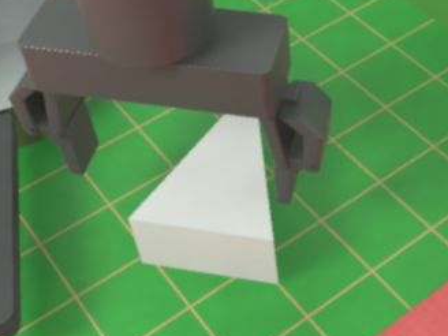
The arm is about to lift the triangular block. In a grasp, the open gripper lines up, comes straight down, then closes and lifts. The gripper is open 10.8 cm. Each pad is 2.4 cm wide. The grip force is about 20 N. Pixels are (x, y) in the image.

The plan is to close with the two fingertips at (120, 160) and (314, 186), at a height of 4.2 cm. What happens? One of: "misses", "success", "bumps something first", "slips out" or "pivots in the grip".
misses
